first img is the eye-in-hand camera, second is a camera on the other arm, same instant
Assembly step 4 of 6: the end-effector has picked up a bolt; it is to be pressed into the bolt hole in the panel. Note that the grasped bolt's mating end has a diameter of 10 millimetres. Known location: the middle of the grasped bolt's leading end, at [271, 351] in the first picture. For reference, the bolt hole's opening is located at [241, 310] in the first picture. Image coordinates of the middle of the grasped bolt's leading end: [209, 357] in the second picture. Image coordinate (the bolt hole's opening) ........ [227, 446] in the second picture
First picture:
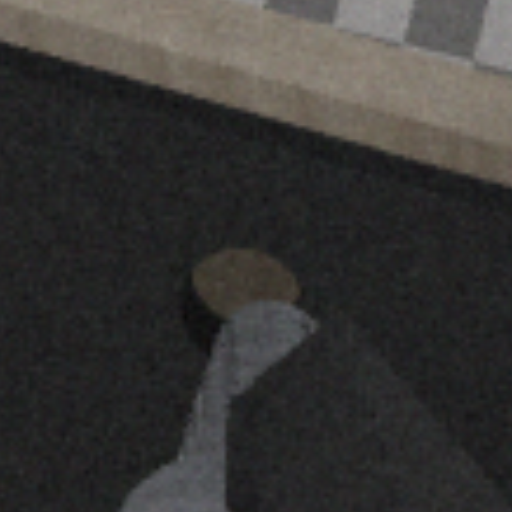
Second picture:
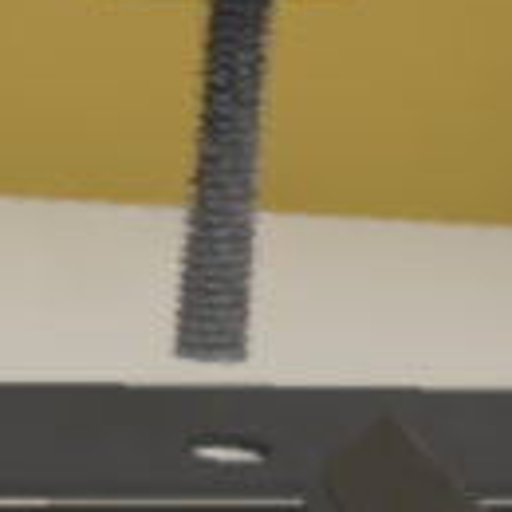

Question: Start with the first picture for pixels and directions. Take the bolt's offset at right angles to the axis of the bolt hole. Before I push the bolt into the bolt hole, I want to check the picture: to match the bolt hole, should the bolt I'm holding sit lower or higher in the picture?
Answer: higher

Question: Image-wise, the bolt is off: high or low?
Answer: Low

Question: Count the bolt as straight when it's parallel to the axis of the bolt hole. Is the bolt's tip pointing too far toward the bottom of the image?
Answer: No
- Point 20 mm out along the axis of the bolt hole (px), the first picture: [231, 362]
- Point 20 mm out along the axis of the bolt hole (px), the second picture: [242, 287]
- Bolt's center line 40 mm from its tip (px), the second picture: [237, 25]
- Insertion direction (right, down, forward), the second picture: [-0.07, 0.97, 0.25]
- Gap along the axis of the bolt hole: 11.2 mm
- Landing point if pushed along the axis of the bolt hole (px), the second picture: [201, 445]
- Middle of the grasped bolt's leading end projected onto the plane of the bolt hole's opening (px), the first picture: [274, 322]
